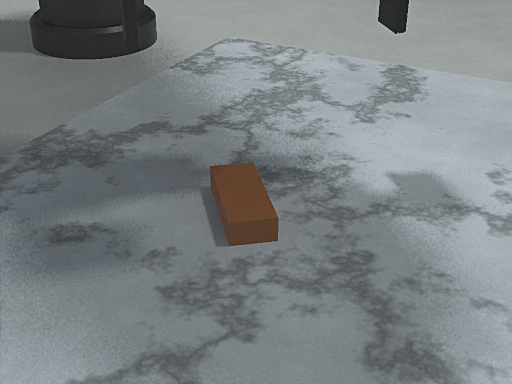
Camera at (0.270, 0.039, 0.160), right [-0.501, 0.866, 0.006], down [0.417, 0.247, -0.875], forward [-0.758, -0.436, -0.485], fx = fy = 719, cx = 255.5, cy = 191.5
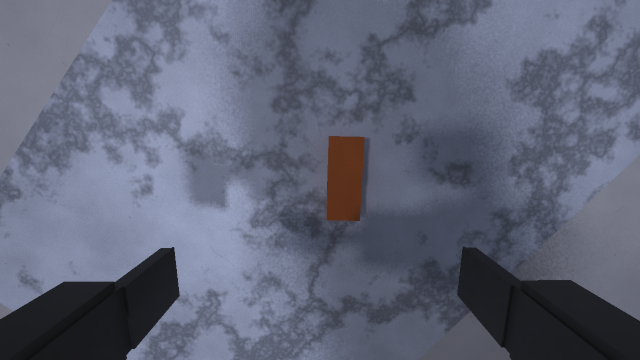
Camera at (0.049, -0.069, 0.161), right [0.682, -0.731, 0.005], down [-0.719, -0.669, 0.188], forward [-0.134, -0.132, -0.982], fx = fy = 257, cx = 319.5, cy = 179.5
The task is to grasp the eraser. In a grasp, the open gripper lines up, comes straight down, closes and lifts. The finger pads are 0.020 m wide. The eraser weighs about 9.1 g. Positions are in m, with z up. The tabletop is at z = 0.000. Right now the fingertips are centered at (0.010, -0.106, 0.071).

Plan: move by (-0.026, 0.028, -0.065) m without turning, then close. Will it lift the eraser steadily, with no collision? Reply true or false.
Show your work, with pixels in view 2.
Open fingertips: (172, 215) and (343, 215)
Their height above the table: 0.006 m
Way in: a finger hits the eraser at (346, 201).
Answer: false

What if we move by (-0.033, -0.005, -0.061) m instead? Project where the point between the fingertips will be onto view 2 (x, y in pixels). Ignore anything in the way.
(289, 259)

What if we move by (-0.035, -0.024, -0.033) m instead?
(307, 309)

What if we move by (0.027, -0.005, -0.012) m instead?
(372, 220)

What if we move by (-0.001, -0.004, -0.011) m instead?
(324, 265)

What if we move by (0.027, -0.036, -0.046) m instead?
(397, 235)
